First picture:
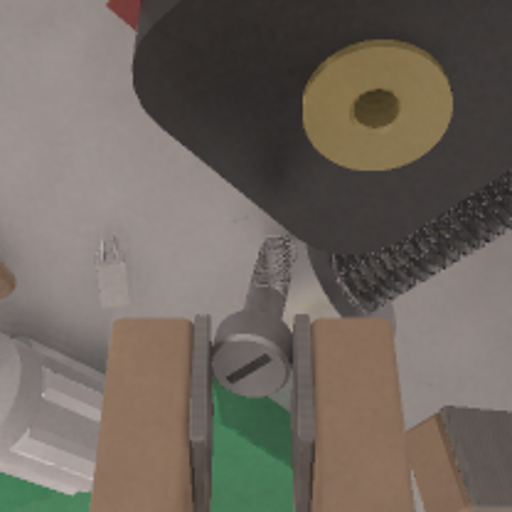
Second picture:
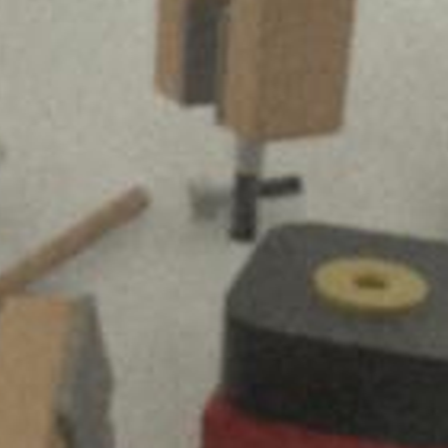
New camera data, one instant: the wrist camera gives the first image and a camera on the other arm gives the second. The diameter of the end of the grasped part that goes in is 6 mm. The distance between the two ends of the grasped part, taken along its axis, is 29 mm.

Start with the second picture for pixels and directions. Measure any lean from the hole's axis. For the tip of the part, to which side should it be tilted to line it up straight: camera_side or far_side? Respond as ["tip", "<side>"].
["tip", "far_side"]
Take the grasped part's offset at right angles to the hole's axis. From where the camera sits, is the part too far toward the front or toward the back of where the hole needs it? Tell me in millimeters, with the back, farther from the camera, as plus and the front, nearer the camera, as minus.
-1.7 mm
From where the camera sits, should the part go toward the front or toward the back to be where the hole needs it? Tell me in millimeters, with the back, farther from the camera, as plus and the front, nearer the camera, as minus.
+1.7 mm
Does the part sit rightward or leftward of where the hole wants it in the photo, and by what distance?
Leftward, 25.6 mm
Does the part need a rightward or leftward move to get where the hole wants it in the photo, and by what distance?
Rightward, 25.6 mm
